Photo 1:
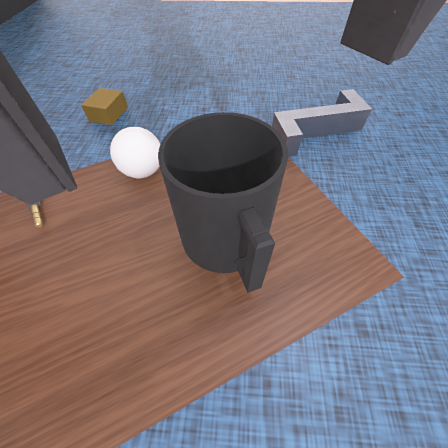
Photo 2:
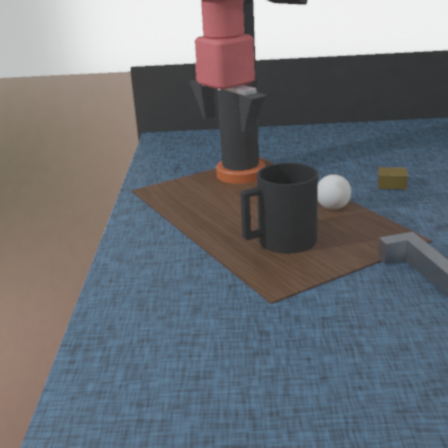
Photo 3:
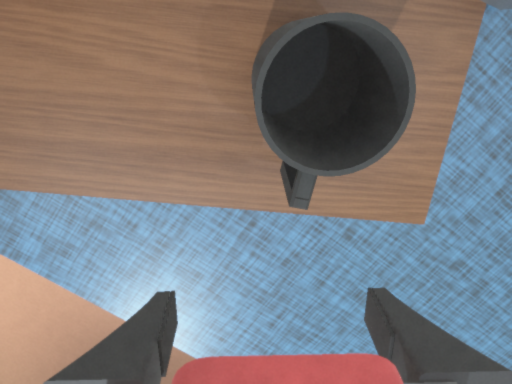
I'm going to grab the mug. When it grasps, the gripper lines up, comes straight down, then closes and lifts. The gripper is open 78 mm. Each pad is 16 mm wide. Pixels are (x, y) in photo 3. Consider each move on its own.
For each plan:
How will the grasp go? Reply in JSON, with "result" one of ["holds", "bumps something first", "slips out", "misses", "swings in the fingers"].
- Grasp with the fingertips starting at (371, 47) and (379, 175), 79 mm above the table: {"result": "bumps something first"}
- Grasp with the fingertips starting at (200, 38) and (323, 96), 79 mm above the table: {"result": "holds"}
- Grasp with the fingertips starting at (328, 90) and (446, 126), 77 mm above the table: {"result": "holds"}
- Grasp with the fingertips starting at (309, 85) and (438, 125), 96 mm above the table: {"result": "holds"}
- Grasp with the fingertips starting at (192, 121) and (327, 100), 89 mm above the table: {"result": "holds"}
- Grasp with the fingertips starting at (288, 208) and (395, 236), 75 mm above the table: {"result": "bumps something first"}
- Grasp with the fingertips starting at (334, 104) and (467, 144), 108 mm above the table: {"result": "misses"}
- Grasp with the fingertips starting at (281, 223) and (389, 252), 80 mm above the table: {"result": "misses"}
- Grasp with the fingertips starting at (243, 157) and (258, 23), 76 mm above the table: {"result": "slips out"}
